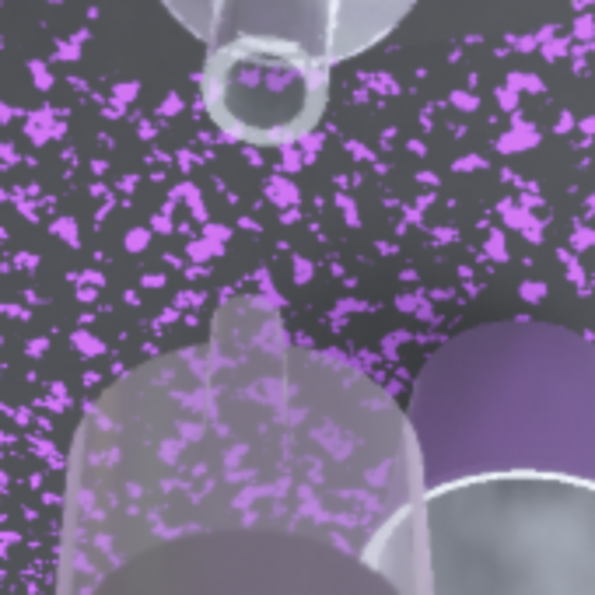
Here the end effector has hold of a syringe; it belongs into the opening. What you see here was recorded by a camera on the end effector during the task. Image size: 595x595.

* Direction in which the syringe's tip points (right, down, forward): [-0.03, -0.72, 0.69]
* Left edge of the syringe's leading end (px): (212, 319)
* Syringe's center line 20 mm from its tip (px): (246, 522)

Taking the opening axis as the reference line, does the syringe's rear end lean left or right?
Right

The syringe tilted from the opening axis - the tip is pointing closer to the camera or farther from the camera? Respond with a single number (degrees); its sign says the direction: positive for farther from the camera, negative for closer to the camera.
1
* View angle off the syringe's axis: 38 degrees

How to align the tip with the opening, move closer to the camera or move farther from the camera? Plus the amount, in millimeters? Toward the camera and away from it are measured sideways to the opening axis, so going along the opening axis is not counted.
Closer, 0.9 mm
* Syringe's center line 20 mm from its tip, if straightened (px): (221, 523)
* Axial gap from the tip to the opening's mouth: 27.3 mm

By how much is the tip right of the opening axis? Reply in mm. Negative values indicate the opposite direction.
0.9

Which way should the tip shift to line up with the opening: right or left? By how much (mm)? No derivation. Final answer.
Left, 0.9 mm
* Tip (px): (246, 322)
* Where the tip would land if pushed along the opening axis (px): (274, 103)
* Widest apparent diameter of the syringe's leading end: 69 px
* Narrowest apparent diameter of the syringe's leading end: 55 px
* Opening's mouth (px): (264, 91)
